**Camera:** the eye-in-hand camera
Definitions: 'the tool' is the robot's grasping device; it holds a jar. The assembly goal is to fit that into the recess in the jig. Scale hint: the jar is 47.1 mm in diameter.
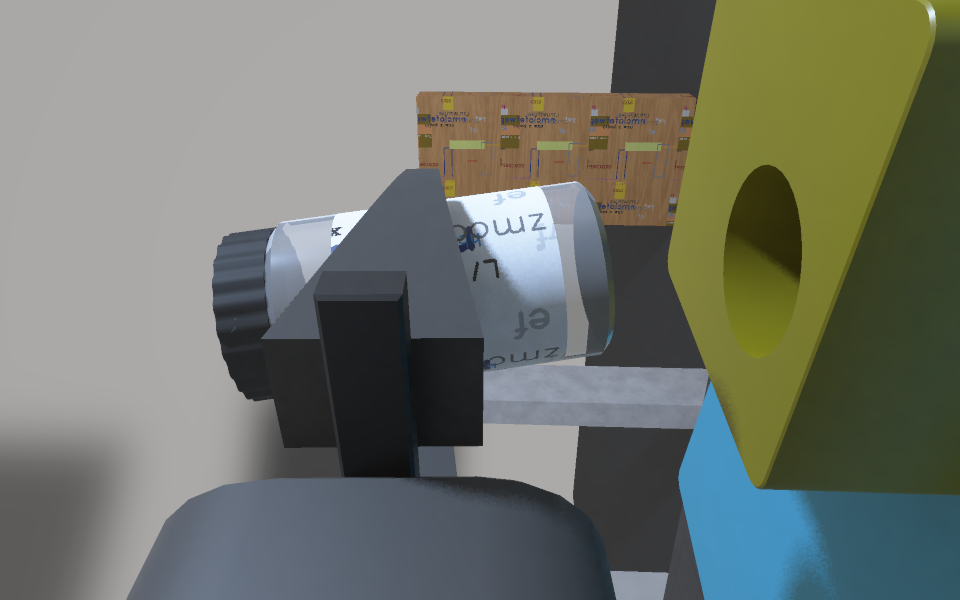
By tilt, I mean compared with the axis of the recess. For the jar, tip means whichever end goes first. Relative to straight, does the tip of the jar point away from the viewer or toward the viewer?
away
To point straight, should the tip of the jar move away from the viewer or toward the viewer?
toward
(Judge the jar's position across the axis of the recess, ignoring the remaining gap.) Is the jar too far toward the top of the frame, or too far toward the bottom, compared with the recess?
Too far toward the bottom
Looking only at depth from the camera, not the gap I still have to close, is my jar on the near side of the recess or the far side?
It's on the far side.
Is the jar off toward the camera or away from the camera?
away from the camera
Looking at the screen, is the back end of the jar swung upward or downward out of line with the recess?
downward
